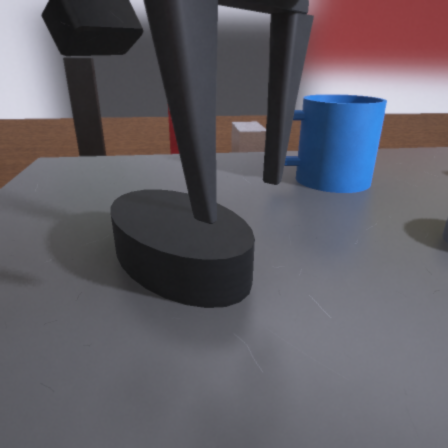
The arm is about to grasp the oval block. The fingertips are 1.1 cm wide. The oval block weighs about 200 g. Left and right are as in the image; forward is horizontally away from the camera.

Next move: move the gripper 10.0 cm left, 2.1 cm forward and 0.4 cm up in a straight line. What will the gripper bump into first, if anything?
Nothing
